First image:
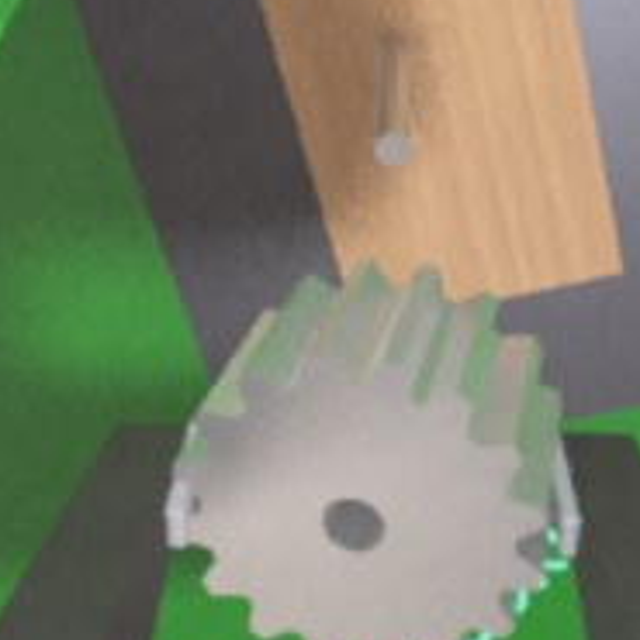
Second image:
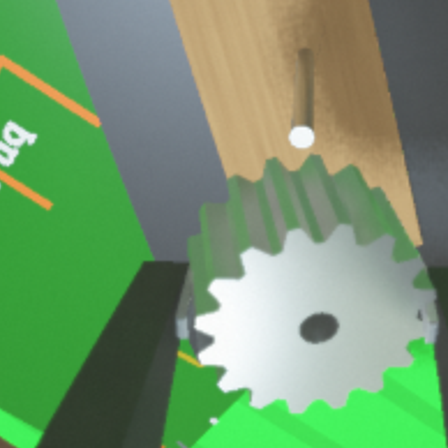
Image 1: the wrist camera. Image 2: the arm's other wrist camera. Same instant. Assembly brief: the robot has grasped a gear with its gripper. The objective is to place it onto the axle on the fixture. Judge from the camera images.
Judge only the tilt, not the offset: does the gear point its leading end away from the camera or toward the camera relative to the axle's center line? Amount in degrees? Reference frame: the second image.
1.0° toward

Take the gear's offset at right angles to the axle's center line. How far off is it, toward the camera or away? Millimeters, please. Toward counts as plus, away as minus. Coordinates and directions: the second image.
+6.9 mm

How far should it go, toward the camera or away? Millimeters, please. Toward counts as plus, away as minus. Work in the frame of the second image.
-6.9 mm

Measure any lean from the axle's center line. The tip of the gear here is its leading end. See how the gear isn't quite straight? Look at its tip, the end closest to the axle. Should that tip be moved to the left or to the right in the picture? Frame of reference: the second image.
Right

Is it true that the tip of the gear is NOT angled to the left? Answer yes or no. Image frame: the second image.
no
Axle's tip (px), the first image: (393, 150)
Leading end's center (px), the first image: (396, 407)
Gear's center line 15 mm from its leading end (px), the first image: (365, 491)
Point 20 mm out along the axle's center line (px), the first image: (394, 202)
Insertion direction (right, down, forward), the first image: [0.02, -0.41, 0.91]
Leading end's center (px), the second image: (294, 248)
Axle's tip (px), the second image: (301, 137)
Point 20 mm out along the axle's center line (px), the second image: (300, 176)
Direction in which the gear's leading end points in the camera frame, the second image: [-0.18, -0.42, 0.89]
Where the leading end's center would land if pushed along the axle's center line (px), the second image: (301, 110)
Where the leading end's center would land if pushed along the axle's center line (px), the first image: (393, 193)

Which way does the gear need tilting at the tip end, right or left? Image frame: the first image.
Left
